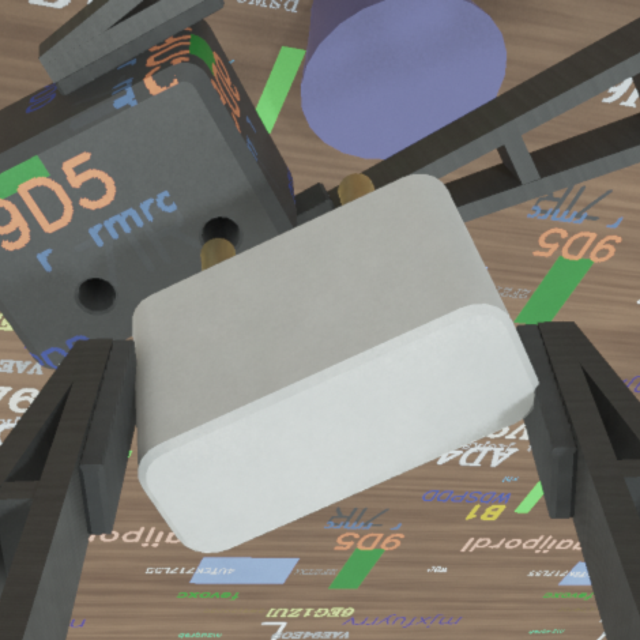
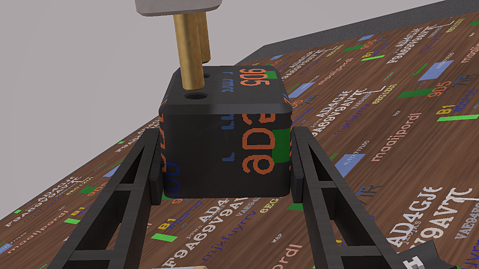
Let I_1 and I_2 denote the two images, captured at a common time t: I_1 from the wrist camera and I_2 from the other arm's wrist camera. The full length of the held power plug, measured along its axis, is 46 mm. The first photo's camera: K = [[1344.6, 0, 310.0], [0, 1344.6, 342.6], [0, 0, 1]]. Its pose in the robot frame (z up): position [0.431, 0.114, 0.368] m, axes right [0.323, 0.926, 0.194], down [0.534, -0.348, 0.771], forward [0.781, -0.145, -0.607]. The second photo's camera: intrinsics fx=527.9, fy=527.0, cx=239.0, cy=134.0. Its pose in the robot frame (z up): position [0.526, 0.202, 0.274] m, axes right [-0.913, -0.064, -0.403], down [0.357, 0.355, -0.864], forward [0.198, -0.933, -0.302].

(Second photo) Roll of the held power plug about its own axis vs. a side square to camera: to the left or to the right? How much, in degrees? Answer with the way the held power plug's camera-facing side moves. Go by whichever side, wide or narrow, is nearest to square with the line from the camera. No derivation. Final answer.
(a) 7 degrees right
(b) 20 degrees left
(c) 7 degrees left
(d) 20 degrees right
c

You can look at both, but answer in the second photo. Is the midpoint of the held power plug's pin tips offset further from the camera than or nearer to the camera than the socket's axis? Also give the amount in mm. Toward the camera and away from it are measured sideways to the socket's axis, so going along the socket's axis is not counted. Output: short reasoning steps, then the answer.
The second photo: tip at (198,74), socket at (198,85)
The first photo: tip at (285,219), socket at (158,266)
Let g be the gap along the axis, d the offset away from the second photo's camera, and s the offset to the right in the second photo
s ≈ 0.1 mm
In the second photo it looks 2.4 mm out along the axis: 0.96 g + 0.27 d = 2.4
In the first photo it looks 15.1 mm across the axis (right is positive): -0.78 d - 0.63 s = 15.1
Solving: g = 8.0 mm, d = -19.4 mm
=> Nearer, 19.4 mm

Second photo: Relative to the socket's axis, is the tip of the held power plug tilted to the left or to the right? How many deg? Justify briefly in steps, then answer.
Tip at (198,74)
10 mm back along its center line: (192,28)
If it were straight, that would be at (196,27)
The difference has a component of 4.0 px to the left
At about 4.8 px/mm, that's 4.0 / 4.8 = 0.8 mm
Its back end leans asin(0.8 / 10) = 5° that way, so its tip points to the right
=> Right, 5 degrees

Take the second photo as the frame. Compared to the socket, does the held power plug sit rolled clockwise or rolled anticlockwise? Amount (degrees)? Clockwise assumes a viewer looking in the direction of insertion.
Clockwise, 2 degrees

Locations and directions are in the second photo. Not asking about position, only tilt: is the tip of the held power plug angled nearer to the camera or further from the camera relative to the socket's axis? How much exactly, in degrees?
Further, 3 degrees

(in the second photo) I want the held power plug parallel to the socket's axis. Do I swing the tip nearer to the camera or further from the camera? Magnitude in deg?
Nearer, 3 degrees

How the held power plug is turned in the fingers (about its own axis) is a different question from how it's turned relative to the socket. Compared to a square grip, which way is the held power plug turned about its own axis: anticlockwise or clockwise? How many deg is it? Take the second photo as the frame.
Anticlockwise, 22 degrees

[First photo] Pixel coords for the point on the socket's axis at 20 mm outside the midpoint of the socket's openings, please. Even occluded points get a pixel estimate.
(150,340)

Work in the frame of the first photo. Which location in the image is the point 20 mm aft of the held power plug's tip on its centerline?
(306,301)

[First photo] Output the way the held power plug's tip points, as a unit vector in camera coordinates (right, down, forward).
[-0.13, -0.53, 0.84]

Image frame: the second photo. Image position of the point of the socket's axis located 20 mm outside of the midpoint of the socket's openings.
(195,5)

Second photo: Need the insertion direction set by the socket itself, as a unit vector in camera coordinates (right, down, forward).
[0.01, 0.93, 0.36]

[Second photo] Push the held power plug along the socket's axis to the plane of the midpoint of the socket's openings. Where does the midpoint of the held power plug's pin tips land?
(199,108)

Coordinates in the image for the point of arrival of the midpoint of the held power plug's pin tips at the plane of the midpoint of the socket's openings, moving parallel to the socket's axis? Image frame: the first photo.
(283,194)
